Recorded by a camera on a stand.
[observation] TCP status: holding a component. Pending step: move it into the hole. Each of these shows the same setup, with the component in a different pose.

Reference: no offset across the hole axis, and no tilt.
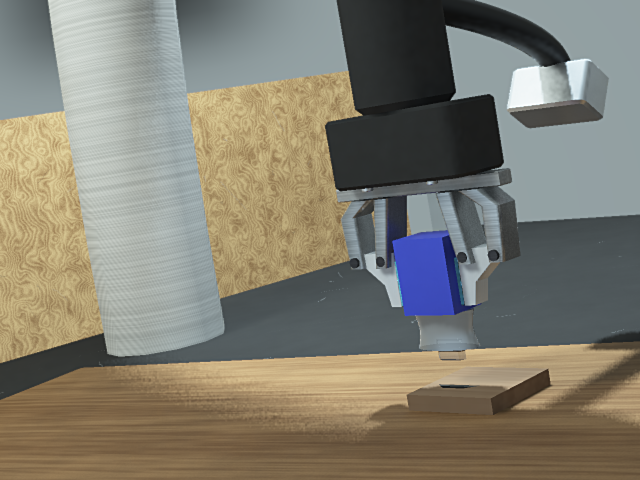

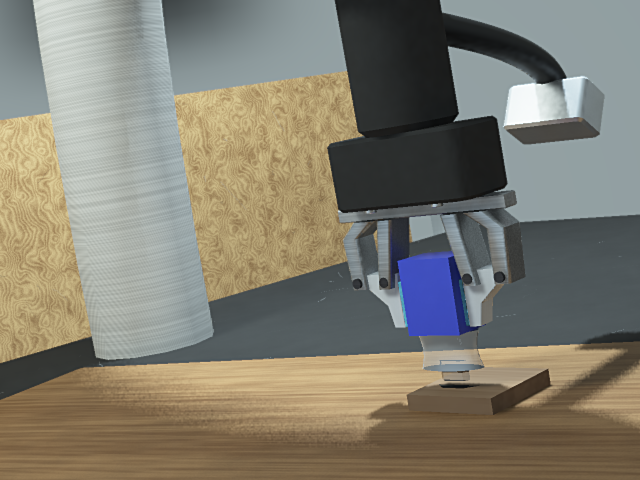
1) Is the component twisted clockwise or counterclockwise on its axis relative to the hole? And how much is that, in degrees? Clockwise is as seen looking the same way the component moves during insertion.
counterclockwise, 2°
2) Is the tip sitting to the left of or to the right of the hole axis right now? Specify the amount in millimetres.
0 mm

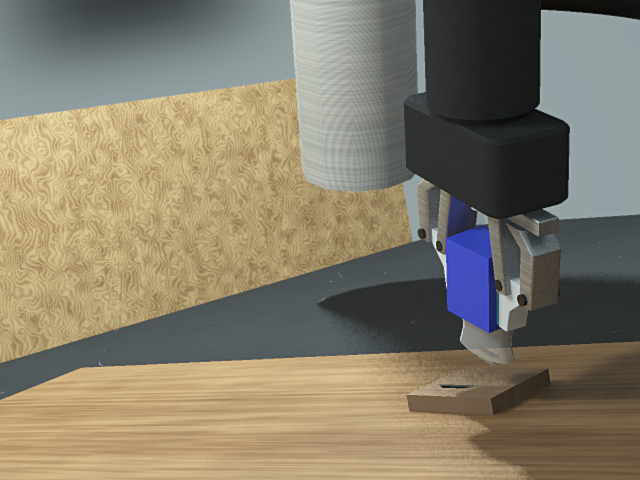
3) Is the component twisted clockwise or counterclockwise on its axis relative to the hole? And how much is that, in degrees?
clockwise, 17°
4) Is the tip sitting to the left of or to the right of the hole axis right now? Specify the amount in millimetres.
right, 15 mm

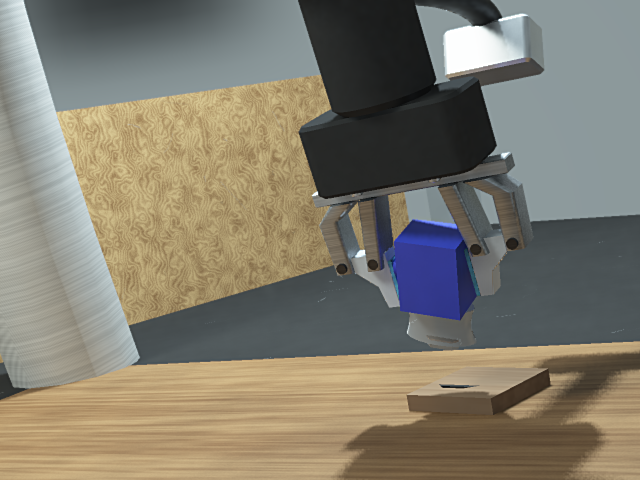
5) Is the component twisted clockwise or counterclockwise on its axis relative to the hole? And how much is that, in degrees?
counterclockwise, 13°
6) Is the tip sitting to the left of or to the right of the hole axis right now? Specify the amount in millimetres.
left, 3 mm

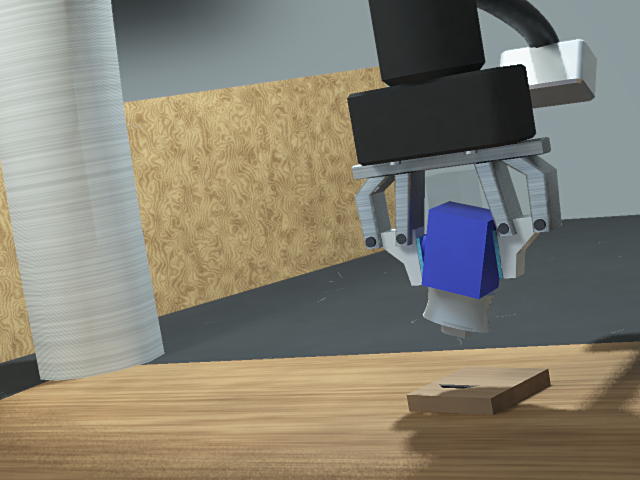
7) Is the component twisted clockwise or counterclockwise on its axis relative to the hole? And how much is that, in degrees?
counterclockwise, 10°
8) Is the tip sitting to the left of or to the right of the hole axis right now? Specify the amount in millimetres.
right, 3 mm

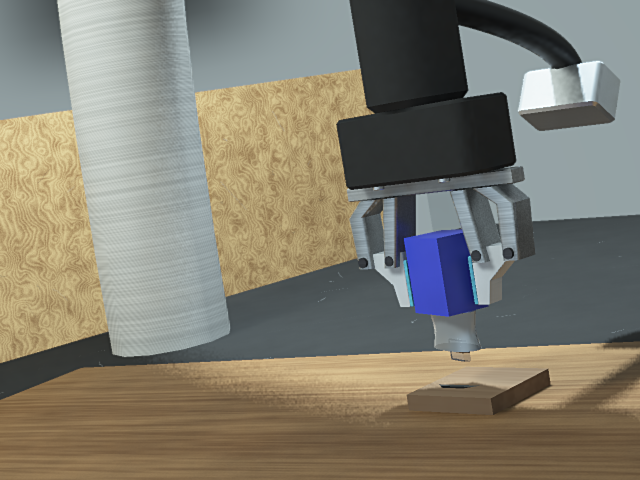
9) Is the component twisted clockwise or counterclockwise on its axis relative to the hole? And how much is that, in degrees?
clockwise, 21°
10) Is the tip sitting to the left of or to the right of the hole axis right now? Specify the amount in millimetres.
right, 3 mm

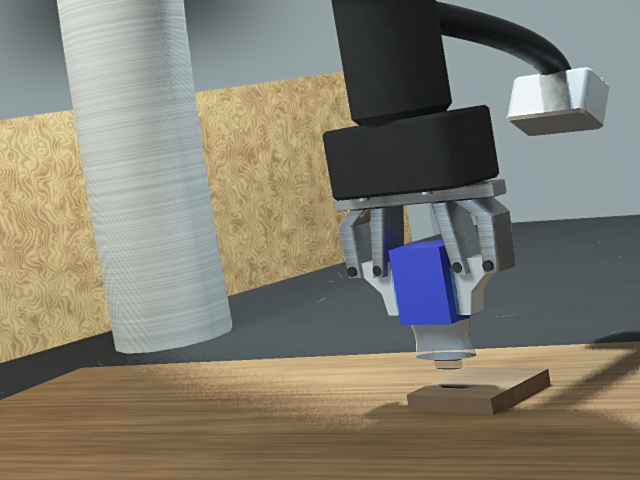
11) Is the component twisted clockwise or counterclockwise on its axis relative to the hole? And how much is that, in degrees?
counterclockwise, 2°
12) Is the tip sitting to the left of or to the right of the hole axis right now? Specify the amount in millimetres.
left, 2 mm

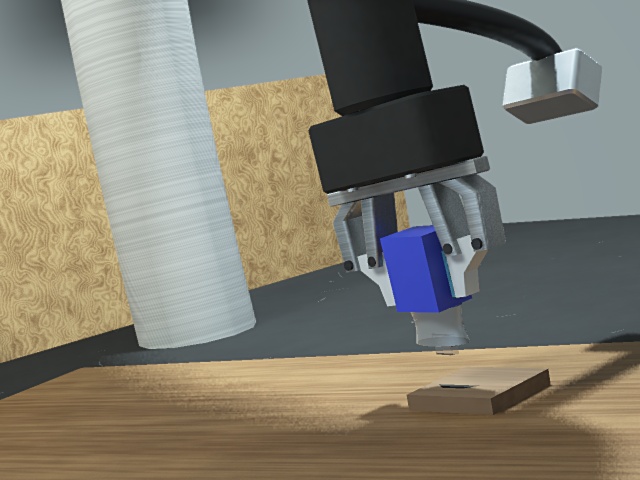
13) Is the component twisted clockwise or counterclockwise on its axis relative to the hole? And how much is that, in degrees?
clockwise, 10°
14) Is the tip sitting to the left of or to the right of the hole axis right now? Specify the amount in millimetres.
left, 2 mm
